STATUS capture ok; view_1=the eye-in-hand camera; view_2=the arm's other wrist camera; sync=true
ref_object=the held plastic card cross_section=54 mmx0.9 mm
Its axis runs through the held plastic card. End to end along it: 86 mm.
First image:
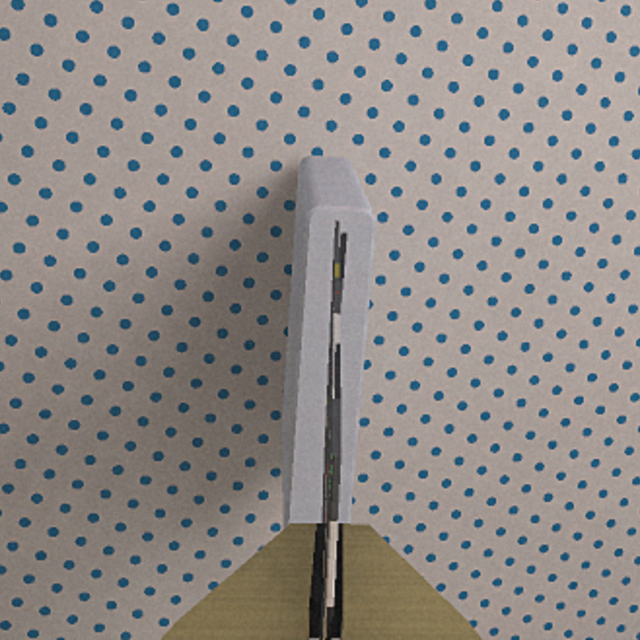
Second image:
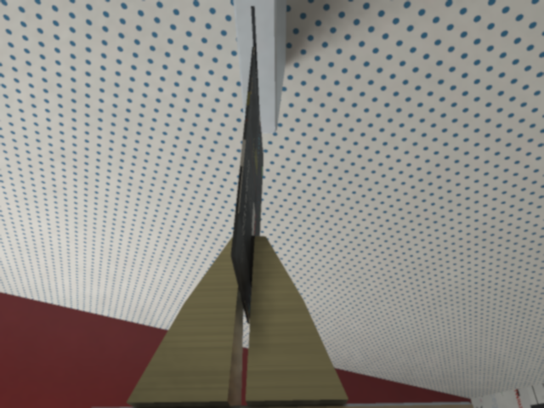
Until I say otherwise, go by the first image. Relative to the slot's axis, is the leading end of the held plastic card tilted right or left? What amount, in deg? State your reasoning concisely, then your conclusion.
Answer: Leading end at (331, 343)
50 mm back along its center line: (328, 483)
If it were straight, that would be at (353, 483)
The difference has a component of 24.7 px left
At about 6.73 px/mm, that's 24.7 / 6.73 = 3.7 mm
Its rear end leans asin(3.7 / 50) = 4° that way, so its leading end points right
So: right, 4 degrees
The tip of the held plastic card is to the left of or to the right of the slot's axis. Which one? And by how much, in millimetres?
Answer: left, 0.8 mm
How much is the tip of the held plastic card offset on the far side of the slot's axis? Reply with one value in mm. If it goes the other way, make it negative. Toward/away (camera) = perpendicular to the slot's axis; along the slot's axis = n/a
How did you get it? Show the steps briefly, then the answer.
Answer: The first image: leading end at (331, 343), slot at (335, 345)
The second image: leading end at (258, 109), slot at (256, 73)
Let g be the gap along the axis, d the offset away from the first image's camera, and s the offset to the right in the first image
s ≈ -0.8 mm
In the first image it looks -0.6 mm out along the axis: 0.42 g + 0.91 d = -0.6
In the second image it looks 13.5 mm out along the axis: 0.54 g - 0.76 d + 0.38 s = 13.5
Solving: g = 14.9 mm, d = -7.6 mm
So: -7.6
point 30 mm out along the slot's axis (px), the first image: (346, 411)
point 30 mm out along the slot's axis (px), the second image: (246, 118)
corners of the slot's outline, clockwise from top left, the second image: (250, 8), (254, 8), (260, 123), (257, 123)
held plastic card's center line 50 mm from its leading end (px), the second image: (252, 203)
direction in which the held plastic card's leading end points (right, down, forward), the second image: [0.02, -0.77, 0.64]
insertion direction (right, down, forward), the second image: [0.09, -0.77, 0.63]
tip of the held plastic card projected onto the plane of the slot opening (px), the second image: (262, 88)
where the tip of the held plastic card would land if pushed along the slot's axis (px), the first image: (326, 316)
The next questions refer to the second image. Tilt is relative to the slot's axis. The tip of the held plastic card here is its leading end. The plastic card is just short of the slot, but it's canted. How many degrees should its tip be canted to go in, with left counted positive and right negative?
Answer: -4°
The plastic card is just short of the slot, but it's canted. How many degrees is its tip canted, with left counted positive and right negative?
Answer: +4°
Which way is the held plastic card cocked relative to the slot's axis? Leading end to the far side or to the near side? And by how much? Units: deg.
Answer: far side, 1 degree
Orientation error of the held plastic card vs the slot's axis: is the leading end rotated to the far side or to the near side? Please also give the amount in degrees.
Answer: far side, 1 degree
